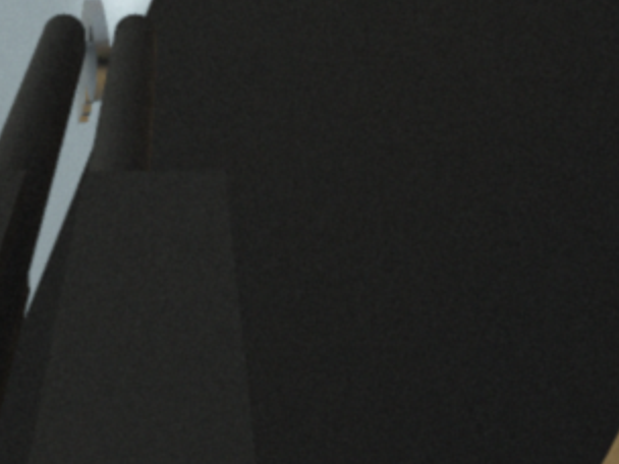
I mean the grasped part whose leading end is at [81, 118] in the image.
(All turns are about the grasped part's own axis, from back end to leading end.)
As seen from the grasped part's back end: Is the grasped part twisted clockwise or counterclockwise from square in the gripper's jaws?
counterclockwise
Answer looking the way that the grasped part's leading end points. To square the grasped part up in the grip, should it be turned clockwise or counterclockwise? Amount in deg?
12° clockwise
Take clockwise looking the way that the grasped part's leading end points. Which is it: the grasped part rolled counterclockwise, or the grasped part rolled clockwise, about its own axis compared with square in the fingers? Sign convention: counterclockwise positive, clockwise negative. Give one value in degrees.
12
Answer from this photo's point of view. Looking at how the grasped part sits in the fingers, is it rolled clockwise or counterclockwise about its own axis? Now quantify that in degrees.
12° counterclockwise
